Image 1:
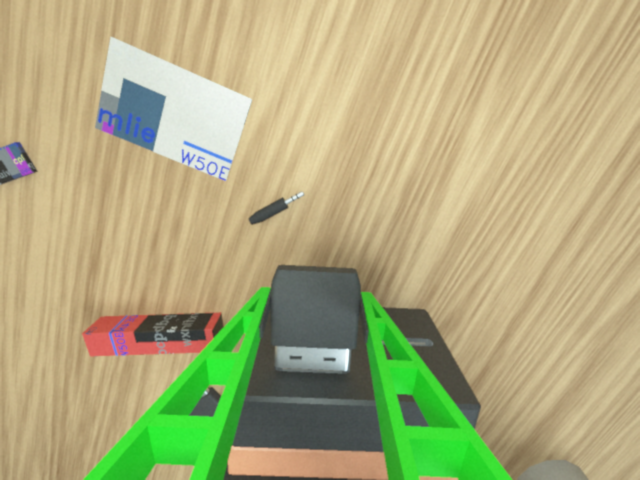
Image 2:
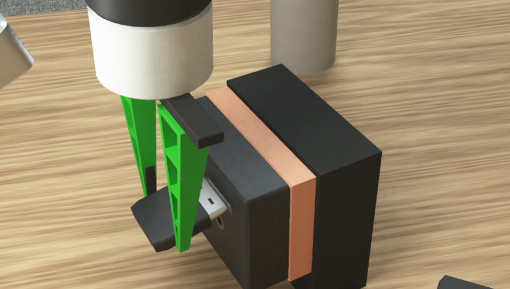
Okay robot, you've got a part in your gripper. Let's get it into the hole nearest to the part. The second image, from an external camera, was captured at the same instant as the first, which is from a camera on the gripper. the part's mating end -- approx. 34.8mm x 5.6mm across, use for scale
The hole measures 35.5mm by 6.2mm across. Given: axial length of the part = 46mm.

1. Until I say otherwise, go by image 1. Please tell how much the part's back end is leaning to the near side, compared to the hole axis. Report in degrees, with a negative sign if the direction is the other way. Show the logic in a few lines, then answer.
Leading end at [312, 366]
30 mm back along its center line: [315, 304]
If it were straight, that would be at [315, 309]
The difference has a component of 6.3 px to the far side
At about 1.23 px/mm, that's 6.3 / 1.23 = 5.1 mm
Its back end leans asin(5.1 / 30) = 10° that way, so its leading end points to the near side
=> -10
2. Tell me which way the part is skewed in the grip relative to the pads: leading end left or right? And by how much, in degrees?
0 degrees
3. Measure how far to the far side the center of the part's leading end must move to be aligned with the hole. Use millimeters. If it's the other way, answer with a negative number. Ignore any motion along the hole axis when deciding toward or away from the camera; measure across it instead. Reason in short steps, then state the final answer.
Image 1: leading end at [312, 366], hole at [312, 367]
Image 2: leading end at [214, 192], hole at [218, 193]
Let g be the gap along the axis, d the offset away from image 1's camera, and s the offset to the right in image 1
s ≈ -0.1 mm
In image 1 it looks 0.5 mm out along the axis: 0.75 g + 0.66 d = 0.5
In image 2 it looks -1.4 mm across the axis (down is positive): 0.71 d - 0.7 s = -1.4
Solving: g = 2.5 mm, d = -2.1 mm
=> 2.1
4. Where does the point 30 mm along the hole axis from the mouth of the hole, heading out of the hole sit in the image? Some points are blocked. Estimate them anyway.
[315, 312]
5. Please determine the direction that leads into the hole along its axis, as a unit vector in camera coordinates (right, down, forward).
[-0.05, 0.94, 0.34]
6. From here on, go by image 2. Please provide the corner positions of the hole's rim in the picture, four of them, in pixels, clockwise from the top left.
[204, 172], [231, 207], [232, 215], [205, 180]
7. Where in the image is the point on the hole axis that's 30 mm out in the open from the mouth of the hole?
[171, 210]
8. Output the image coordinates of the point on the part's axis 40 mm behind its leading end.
[153, 224]
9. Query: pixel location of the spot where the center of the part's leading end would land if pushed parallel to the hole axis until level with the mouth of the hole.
[217, 191]
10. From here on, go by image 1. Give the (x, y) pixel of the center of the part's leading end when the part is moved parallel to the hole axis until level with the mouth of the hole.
[312, 370]
